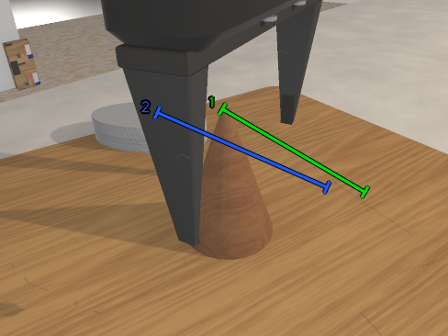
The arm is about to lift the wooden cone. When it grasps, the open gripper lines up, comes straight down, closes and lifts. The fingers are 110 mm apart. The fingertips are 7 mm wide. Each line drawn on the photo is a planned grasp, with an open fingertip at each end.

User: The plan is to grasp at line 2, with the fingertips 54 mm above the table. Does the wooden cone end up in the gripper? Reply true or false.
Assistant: true
